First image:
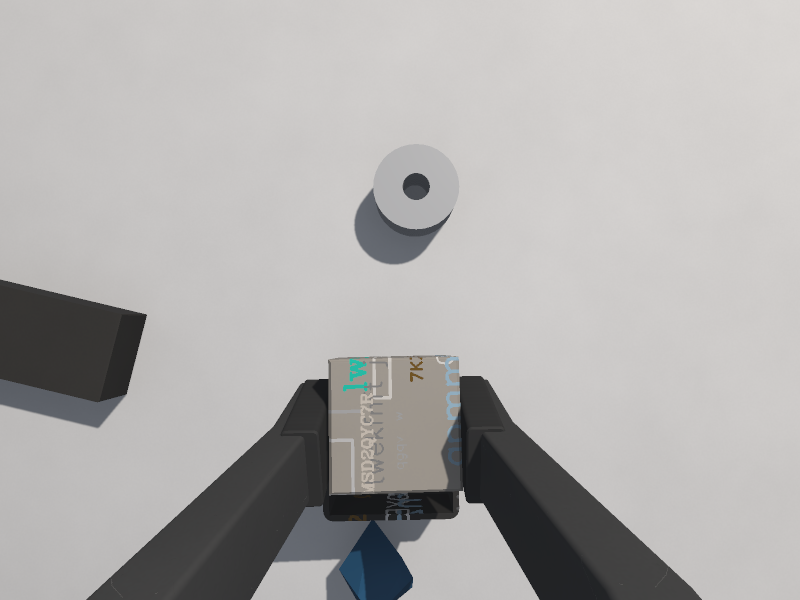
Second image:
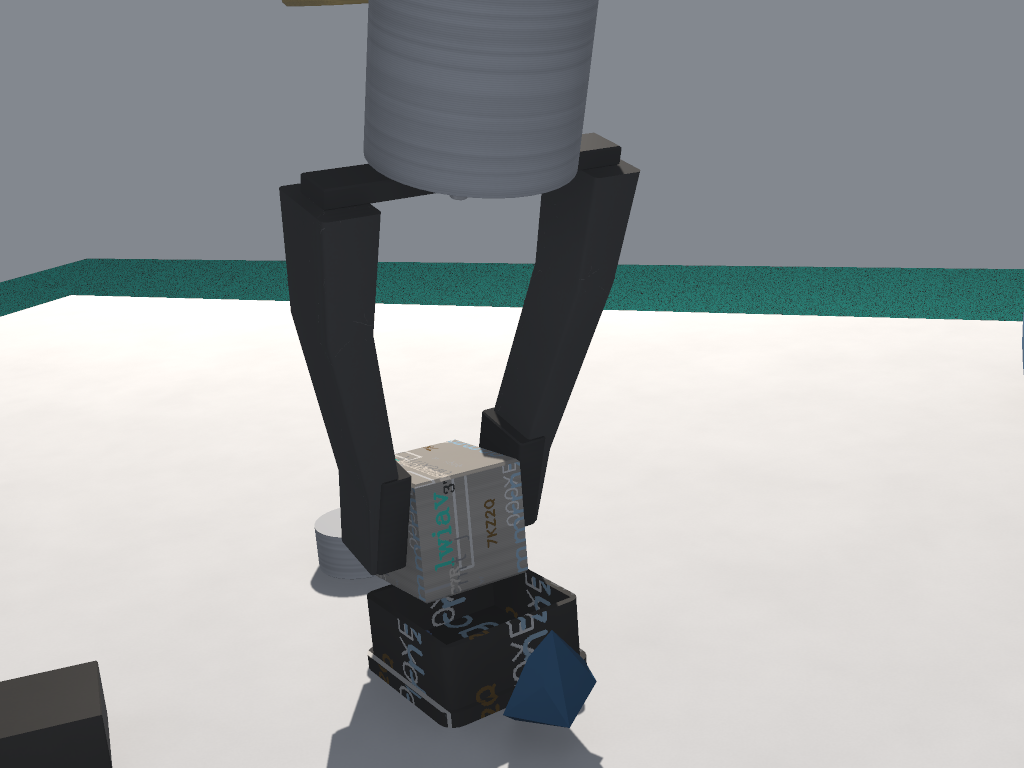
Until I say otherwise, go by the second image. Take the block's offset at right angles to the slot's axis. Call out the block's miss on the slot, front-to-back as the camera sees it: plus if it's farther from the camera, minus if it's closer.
+15 mm

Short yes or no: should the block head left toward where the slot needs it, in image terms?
No

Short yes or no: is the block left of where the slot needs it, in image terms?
Yes

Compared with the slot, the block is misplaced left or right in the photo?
Left

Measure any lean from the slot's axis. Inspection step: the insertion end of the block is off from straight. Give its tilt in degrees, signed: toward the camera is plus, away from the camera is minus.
4°
